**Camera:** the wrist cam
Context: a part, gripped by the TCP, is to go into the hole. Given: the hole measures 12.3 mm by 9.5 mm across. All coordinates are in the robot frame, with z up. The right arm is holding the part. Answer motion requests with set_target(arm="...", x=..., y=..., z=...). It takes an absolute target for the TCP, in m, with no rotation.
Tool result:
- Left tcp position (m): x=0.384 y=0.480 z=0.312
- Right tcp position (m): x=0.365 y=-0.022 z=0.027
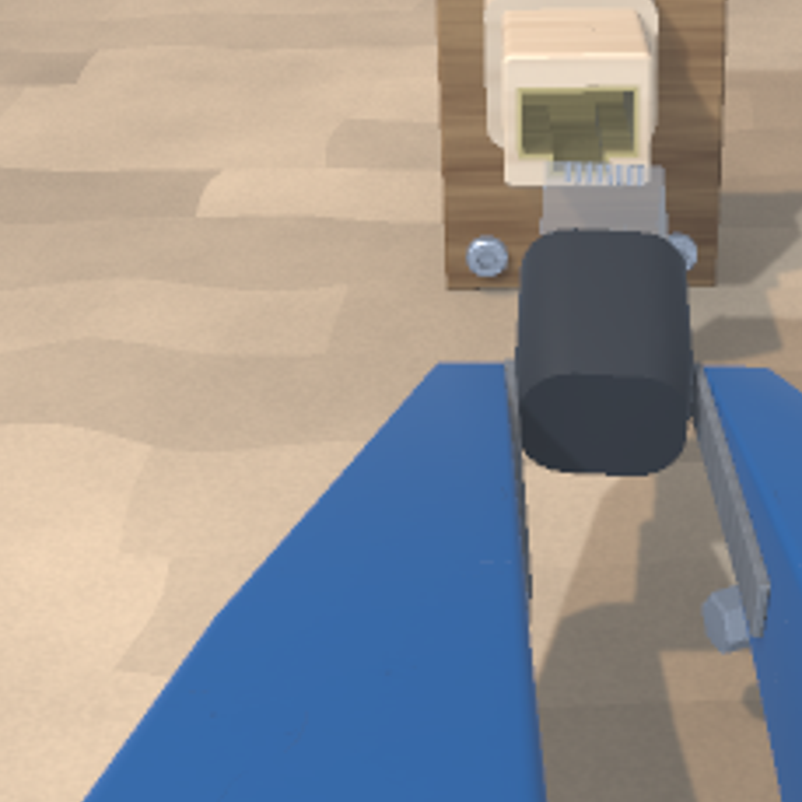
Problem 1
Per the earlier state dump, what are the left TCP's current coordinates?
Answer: x=0.384 y=0.480 z=0.312
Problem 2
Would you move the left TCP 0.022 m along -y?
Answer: set_target(arm="left", x=0.384, y=0.458, z=0.312)
